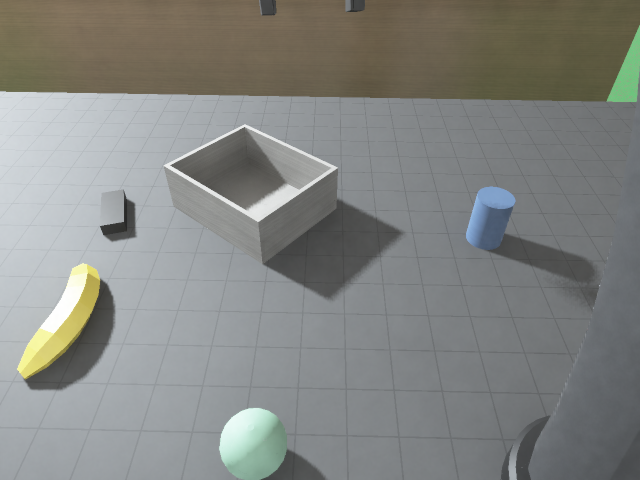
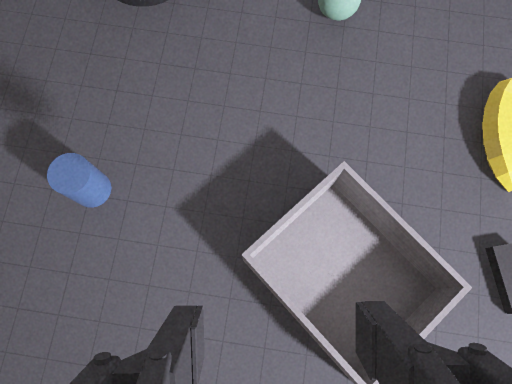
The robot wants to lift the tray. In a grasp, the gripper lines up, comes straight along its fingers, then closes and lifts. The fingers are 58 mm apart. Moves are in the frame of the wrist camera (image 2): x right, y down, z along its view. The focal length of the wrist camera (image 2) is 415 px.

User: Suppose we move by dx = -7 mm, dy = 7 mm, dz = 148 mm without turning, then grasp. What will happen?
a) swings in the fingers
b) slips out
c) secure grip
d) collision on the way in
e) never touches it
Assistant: c
